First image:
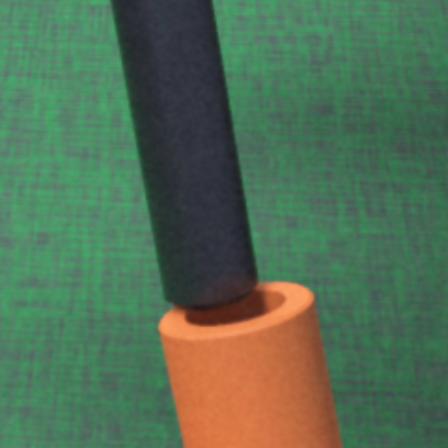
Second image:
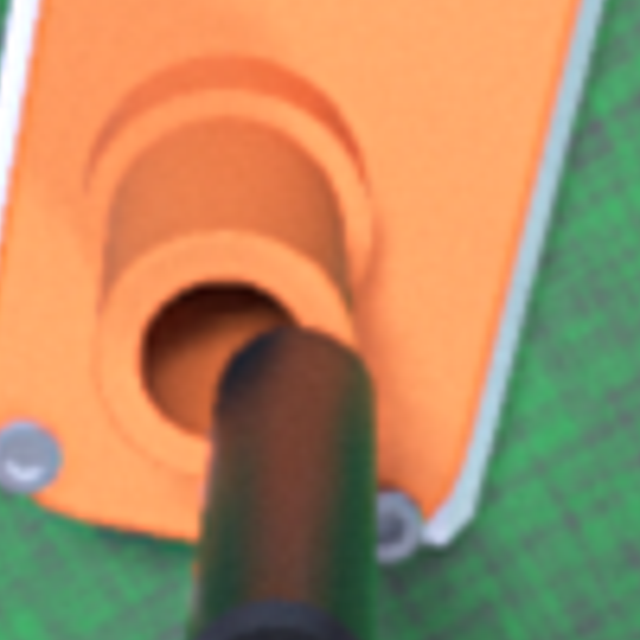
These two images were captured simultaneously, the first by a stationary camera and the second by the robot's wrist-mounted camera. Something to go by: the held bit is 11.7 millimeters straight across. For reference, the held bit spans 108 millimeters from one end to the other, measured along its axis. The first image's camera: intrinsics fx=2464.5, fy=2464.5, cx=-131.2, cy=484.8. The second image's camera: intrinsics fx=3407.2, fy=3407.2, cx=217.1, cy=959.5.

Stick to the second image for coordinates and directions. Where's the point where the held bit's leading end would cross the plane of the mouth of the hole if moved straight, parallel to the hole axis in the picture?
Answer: (295, 396)

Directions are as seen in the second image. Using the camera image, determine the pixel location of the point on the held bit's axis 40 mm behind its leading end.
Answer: (280, 637)

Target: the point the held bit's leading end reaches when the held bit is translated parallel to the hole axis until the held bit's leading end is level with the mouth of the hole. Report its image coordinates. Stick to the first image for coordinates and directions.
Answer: (213, 299)

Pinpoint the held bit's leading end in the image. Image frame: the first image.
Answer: (212, 297)

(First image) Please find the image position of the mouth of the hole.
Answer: (235, 308)

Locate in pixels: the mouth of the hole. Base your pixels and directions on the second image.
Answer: (223, 361)

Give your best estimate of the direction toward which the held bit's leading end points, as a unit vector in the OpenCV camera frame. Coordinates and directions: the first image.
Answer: [0.21, 0.91, 0.35]

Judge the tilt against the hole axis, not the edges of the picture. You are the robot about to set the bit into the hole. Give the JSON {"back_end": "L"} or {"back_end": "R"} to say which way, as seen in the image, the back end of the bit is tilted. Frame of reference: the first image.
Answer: {"back_end": "R"}

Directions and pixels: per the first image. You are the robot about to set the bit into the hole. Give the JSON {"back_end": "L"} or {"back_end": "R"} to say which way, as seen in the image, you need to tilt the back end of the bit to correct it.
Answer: {"back_end": "L"}

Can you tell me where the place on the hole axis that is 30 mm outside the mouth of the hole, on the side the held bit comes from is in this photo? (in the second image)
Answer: (221, 529)

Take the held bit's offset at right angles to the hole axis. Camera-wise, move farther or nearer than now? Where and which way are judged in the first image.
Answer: Nearer

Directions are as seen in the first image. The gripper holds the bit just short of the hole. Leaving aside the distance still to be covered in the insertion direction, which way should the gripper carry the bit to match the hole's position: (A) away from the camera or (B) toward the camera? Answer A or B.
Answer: B

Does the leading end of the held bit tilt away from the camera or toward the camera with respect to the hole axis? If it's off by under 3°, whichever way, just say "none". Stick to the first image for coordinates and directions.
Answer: none

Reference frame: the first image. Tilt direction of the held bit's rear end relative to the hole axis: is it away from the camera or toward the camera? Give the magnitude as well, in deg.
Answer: Toward, 1.2°

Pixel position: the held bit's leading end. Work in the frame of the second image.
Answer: (295, 398)

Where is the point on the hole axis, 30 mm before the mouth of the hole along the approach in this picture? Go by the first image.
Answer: (185, 64)

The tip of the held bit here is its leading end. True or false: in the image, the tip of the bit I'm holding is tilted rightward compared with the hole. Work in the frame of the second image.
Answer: True

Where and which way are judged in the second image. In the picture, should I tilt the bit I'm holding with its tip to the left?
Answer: Yes
